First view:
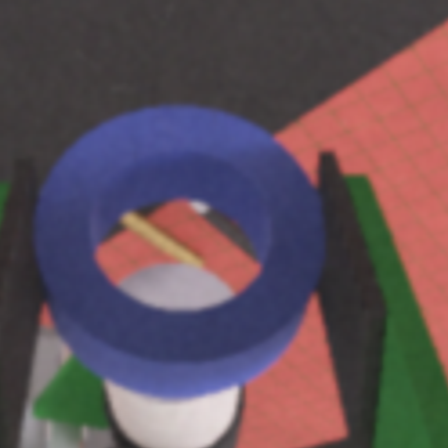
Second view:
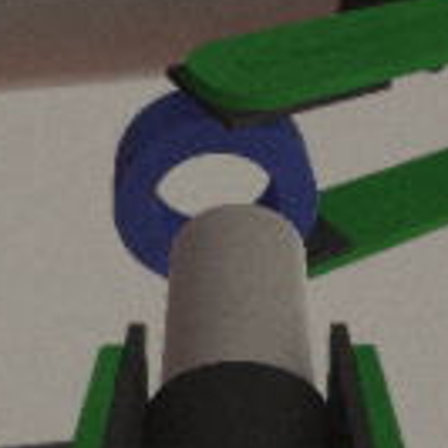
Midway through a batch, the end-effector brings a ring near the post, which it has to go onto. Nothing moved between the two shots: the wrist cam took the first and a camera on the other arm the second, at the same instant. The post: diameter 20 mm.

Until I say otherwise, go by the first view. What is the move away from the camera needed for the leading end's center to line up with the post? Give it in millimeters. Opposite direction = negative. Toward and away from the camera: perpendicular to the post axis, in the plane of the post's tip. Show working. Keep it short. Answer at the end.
The first view: leading end at (177, 272), post at (170, 332)
The second view: leading end at (215, 208), post at (237, 257)
Let g be the gap along the axis, d the offset away from the first view's camera, and s the offset to the right in the first view
s ≈ 1.1 mm
In the first view it looks 7.3 mm out along the axis: 0.31 g + 0.95 d - 0.01 s = 7.3
In the second view it looks 7.9 mm out along the axis: 0.63 g + 0.11 d - 0.77 s = 7.9
Solving: g = 13.3 mm, d = 3.4 mm
Answer: -3.4

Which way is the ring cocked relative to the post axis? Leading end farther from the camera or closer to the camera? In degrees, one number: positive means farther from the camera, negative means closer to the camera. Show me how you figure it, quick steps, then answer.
If it were straight, the ring would be seen about 21° from end-on
It's seen about 26° from end-on
Its tail end leans 26 - 21 = 5° farther from the camera, so its leading end points closer to the camera
Answer: -5

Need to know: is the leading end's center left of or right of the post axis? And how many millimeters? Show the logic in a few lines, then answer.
Leading end at (177, 272), post at (170, 332)
Gap along the axis ≈ 13.3 mm
Pushed straight on, it lands at (178, 308)
Its miss has a component of 8.4 px right
Scale that way ≈ 7.53 px/mm
Offset = 8.4 / 7.53 = 1.1 mm
Answer: right, 1.1 mm

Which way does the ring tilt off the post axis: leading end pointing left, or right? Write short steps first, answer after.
Leading end at (177, 272)
10 mm back along its center line: (180, 234)
If it were straight, that would be at (176, 240)
The difference has a component of 4.4 px right
At about 8.77 px/mm, that's 4.4 / 8.77 = 0.5 mm
Its tail end leans asin(0.5 / 10) = 3° that way, so its leading end points left
Answer: left

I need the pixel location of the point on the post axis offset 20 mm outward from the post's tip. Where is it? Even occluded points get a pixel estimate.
(167, 278)

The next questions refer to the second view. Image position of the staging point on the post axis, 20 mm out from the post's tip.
(237, 181)

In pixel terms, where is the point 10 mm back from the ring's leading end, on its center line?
(212, 175)

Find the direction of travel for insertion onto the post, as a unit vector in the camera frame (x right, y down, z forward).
[0.00, 0.61, -0.80]

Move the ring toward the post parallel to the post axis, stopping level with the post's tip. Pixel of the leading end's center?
(214, 260)

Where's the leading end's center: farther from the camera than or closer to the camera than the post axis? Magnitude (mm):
farther, 0.7 mm

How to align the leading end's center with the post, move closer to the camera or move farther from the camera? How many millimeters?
closer, 0.7 mm

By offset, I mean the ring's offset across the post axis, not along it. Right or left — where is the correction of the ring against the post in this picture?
Right

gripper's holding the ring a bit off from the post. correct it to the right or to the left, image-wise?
to the right
